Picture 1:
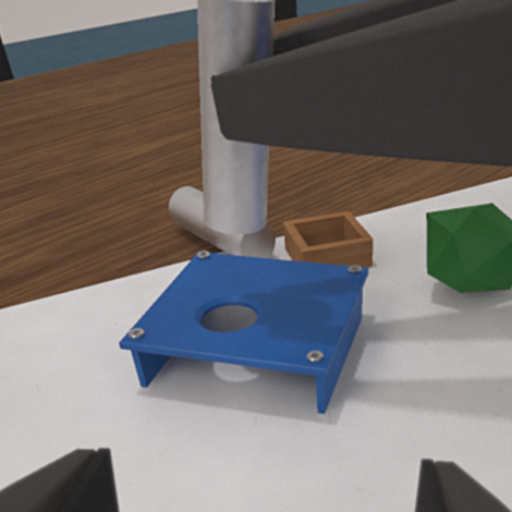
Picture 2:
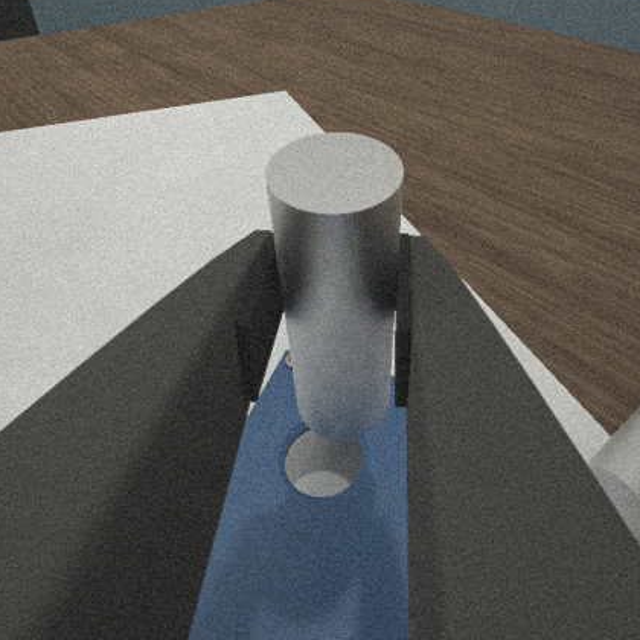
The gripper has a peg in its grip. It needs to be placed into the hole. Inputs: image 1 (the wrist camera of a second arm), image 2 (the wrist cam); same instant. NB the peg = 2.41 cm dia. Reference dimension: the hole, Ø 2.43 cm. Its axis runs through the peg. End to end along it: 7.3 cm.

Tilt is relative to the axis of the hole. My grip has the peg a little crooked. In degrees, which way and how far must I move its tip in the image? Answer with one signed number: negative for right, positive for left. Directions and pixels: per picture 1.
-7°

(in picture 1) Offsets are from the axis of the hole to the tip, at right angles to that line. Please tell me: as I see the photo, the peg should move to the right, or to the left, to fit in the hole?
To the left

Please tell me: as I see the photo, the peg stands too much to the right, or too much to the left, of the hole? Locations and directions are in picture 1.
Too much to the right

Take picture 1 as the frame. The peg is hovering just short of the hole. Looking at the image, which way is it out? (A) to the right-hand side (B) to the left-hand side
A

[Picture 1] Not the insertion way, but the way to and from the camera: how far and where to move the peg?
6.0 mm closer to the camera

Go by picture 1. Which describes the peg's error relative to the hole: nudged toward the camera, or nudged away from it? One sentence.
It's nudged away from the camera.

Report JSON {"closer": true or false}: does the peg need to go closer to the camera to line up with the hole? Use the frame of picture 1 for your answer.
{"closer": true}
